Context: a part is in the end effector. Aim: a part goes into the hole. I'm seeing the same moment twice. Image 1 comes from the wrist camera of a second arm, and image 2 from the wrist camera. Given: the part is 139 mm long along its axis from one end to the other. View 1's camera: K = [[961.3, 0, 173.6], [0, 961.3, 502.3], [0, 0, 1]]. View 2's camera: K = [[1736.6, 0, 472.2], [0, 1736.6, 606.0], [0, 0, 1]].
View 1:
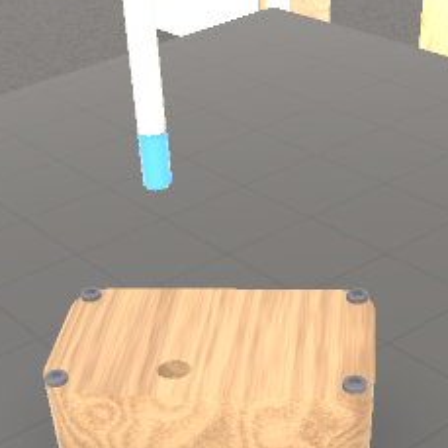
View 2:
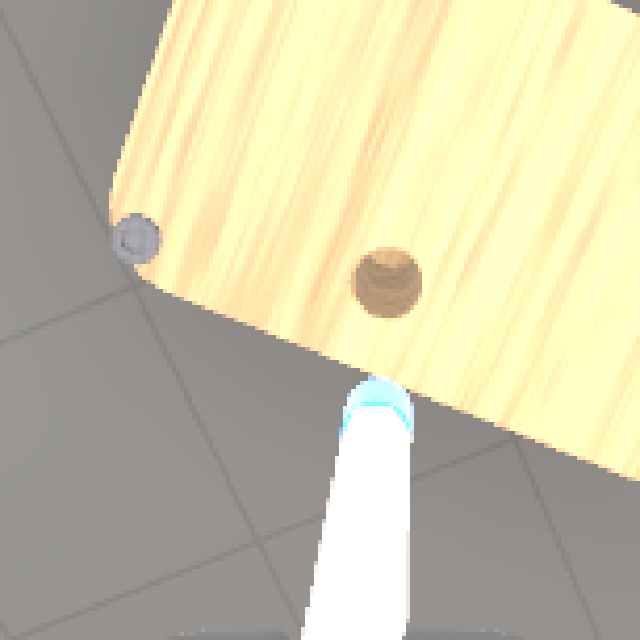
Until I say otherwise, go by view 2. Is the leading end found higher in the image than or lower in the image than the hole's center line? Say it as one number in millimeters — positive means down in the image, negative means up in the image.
2

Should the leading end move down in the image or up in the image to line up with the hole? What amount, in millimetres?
up, 2 mm

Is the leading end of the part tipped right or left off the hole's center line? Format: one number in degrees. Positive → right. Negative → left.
-0.3

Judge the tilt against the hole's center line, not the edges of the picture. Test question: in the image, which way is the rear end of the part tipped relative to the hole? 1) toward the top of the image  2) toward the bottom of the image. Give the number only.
1
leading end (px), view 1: x=158, y=186
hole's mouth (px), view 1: x=173, y=368
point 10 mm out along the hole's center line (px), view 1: x=171, y=340
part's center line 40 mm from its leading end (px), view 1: x=139, y=14
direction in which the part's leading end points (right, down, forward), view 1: [0.09, 0.77, 0.63]
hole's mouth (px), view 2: x=387, y=284
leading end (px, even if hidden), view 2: x=379, y=408
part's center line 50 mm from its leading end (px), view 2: x=365, y=534
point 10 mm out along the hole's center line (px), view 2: x=386, y=298
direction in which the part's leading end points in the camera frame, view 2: [-0.03, -0.31, 0.95]
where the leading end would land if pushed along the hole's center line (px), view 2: x=389, y=299
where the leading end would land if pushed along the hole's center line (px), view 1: x=176, y=372

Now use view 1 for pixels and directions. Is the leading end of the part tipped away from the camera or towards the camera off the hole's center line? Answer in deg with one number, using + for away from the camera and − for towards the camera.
-3.5

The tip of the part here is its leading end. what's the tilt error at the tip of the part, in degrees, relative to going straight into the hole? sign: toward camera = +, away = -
+3.5°
